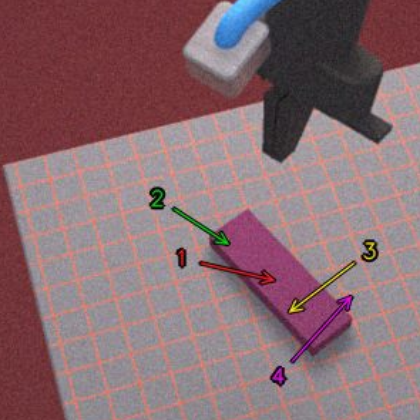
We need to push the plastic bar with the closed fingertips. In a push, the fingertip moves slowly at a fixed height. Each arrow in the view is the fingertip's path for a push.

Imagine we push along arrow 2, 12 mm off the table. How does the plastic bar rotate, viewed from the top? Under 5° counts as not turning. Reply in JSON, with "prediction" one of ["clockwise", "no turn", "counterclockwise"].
{"prediction": "no turn"}

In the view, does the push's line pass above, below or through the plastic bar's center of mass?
Through it

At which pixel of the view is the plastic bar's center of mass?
(279, 280)

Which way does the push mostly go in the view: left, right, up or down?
right

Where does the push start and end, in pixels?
From (173, 208) to (227, 243)
